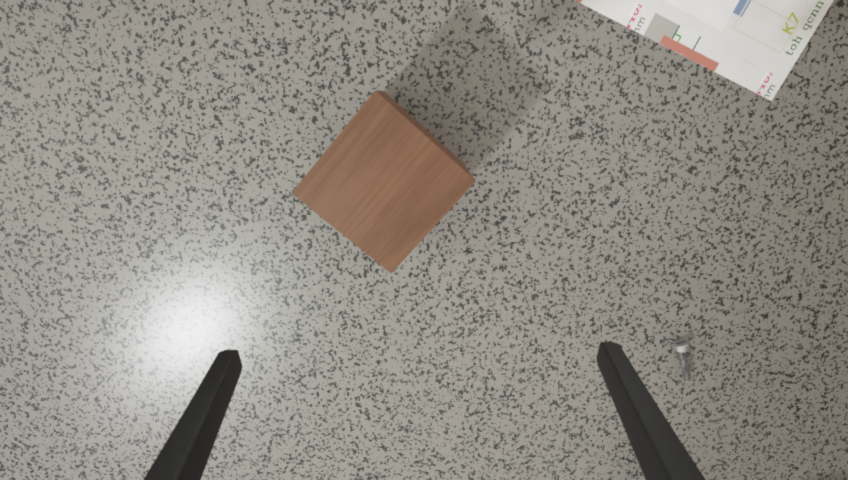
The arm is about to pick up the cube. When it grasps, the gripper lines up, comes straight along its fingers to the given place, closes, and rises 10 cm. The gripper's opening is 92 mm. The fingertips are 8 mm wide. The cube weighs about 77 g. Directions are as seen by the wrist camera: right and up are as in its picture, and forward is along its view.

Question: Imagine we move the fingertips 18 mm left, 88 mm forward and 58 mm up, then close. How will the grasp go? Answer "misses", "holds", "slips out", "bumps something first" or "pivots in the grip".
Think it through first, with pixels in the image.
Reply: Open fingertips: (275, 176) and (485, 172)
Their height above the table: 23 mm
Way in: clear.
The fingers overlap it by 30 mm from their tips.
Width at the pads: 70 mm
Once gripped, the pads press on it head-on.
Weight: about 77 g
Center of mass: (387, 176)
The pads can hold that.
Answer: holds

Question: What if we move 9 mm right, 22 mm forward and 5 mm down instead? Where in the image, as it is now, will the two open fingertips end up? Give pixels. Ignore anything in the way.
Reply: (297, 356) and (601, 350)

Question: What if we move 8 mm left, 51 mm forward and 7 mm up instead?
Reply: (272, 303) and (527, 298)

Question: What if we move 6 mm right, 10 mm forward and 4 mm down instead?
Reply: (274, 362) and (605, 355)

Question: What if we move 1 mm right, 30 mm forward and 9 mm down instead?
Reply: (279, 362) and (568, 356)
